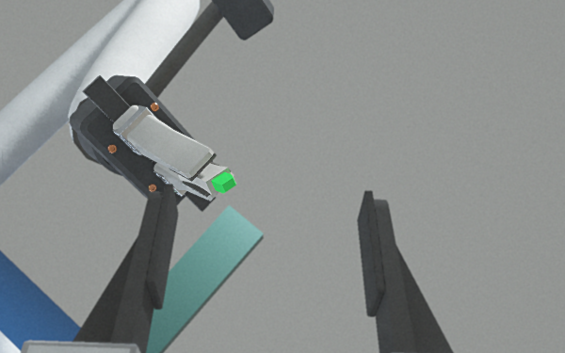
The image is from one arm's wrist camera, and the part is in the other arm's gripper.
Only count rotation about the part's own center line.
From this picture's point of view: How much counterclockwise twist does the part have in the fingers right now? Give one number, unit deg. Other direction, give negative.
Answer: -16
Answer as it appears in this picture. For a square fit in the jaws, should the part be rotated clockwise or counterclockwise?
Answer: Counterclockwise
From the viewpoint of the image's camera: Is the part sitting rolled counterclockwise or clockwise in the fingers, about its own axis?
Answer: Clockwise
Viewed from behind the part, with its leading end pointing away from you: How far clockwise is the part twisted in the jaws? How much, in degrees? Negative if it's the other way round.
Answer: -16
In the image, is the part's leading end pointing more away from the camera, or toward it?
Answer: Toward
